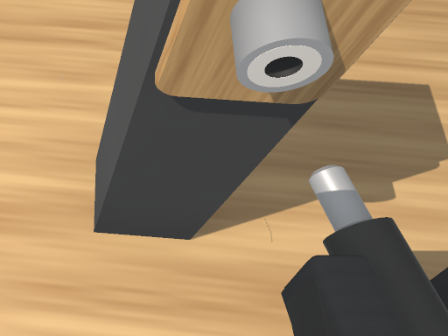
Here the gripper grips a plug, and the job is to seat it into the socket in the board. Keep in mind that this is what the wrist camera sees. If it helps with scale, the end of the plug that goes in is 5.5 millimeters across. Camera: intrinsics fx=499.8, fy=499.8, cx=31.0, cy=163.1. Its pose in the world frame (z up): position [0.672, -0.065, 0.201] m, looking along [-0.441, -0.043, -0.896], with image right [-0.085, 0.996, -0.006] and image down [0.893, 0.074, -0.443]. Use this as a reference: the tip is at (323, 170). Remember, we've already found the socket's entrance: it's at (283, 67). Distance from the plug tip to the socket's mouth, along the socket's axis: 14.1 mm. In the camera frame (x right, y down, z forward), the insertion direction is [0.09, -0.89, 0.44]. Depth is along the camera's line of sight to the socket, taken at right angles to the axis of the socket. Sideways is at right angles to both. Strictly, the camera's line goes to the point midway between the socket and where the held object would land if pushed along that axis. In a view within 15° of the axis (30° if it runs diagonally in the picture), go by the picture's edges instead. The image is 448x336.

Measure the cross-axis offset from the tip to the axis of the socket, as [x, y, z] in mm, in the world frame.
[0.0, -8.5, 8.6]

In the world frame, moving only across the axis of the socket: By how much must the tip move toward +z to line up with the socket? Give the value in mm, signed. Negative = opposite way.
8.6

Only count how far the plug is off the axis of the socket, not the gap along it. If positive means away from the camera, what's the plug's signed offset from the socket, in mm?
+11.7 mm

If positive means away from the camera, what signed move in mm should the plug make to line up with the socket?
-11.7 mm

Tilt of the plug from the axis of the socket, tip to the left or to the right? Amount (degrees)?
Left, 15 degrees

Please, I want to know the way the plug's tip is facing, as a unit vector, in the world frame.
[-0.96, -0.26, -0.07]

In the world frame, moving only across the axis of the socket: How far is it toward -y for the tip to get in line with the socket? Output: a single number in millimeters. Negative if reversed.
8.5

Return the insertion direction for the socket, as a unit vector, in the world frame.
[-1.00, 0.00, 0.00]
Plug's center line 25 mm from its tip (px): (406, 322)
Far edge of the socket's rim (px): (285, 76)
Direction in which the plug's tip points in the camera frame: [-0.18, -0.85, 0.50]
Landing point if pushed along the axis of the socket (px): (310, 100)
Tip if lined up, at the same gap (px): (296, 142)
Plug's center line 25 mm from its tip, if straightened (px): (353, 326)
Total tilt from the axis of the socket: 16 degrees
